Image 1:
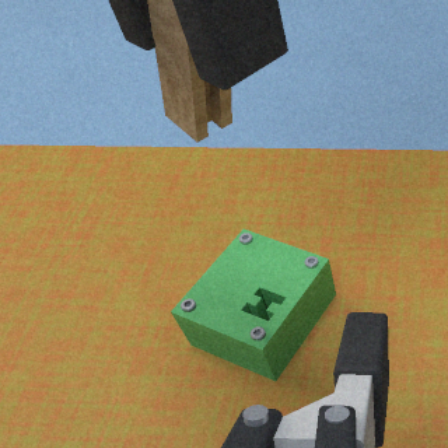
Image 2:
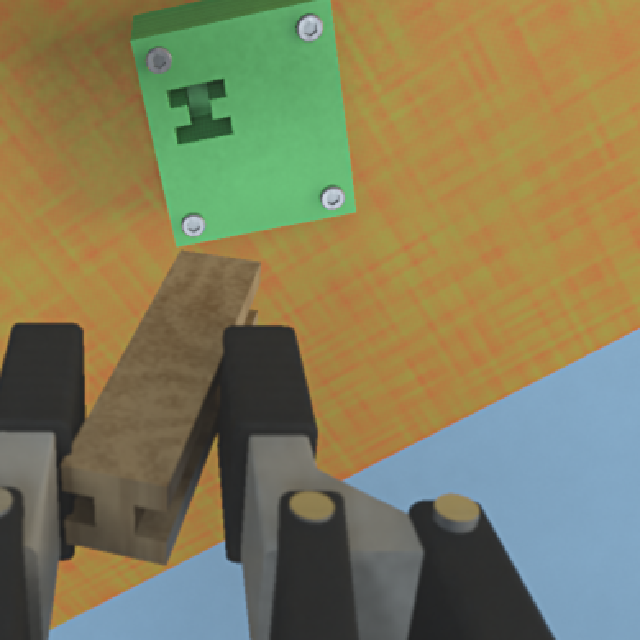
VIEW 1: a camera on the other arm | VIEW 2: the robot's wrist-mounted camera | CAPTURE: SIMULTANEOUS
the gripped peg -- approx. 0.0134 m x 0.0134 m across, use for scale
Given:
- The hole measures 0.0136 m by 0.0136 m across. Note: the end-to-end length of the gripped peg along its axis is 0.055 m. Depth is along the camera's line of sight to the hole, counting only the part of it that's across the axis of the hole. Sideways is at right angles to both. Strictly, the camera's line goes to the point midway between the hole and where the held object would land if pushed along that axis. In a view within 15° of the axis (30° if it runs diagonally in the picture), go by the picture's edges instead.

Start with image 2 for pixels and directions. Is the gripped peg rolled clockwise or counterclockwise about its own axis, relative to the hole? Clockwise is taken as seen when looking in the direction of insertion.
clockwise

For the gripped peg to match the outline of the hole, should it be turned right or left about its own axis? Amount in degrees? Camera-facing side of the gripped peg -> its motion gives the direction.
left, 13°

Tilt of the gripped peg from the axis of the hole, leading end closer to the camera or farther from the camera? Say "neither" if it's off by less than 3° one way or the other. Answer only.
neither

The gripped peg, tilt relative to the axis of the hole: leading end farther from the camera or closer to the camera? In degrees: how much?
closer, 2°

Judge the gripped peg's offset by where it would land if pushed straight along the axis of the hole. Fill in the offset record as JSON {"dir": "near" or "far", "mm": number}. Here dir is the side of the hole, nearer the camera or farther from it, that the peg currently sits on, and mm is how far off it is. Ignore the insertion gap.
{"dir": "far", "mm": 2.0}

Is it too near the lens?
No

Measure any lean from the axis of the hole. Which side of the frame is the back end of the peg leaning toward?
Left
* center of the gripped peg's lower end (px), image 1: [199, 119]
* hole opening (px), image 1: [263, 303]
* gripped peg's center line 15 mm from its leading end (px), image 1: [195, 77]
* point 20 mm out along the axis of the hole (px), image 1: [252, 272]
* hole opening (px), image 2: [200, 112]
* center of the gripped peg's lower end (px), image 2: [219, 291]
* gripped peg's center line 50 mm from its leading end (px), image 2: [126, 490]
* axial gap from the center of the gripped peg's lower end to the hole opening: 88.5 mm
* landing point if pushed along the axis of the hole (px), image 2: [200, 121]
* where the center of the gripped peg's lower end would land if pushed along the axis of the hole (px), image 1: [266, 300]

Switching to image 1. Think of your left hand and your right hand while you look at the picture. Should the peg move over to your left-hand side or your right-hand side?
It should move over to the left-hand side.

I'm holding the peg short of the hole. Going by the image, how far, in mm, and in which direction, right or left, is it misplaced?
1.6 mm, right
